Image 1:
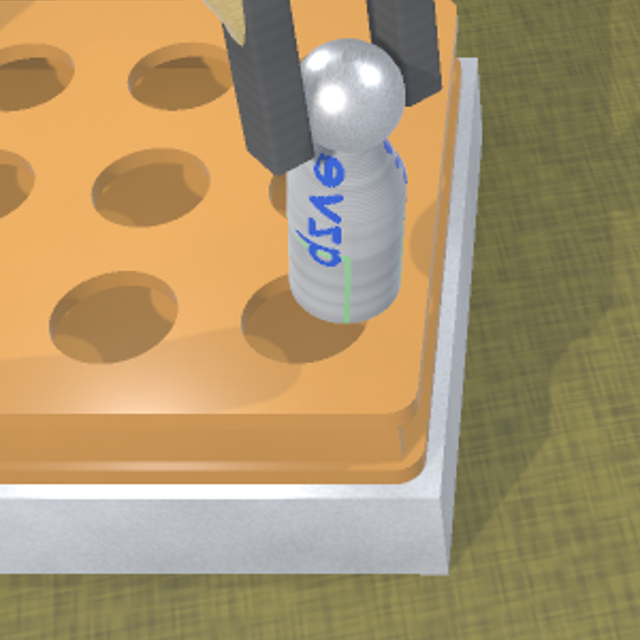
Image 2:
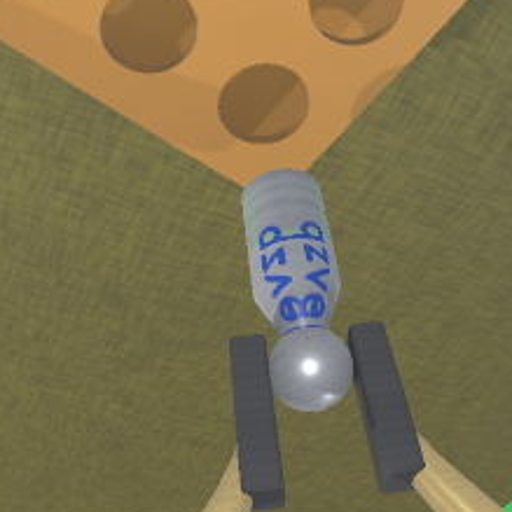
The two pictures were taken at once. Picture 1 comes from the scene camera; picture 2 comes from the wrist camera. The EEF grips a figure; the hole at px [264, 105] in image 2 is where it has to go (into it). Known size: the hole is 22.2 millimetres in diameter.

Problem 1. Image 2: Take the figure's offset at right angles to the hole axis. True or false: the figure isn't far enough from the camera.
False
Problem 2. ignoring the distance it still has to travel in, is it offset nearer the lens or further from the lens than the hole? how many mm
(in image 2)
further from the lens, 13.4 mm
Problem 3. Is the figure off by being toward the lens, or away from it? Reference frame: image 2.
Away from the lens, 13.4 mm.
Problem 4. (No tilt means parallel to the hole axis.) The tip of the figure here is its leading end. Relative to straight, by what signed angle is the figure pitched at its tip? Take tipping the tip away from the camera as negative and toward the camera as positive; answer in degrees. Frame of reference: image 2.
+11°
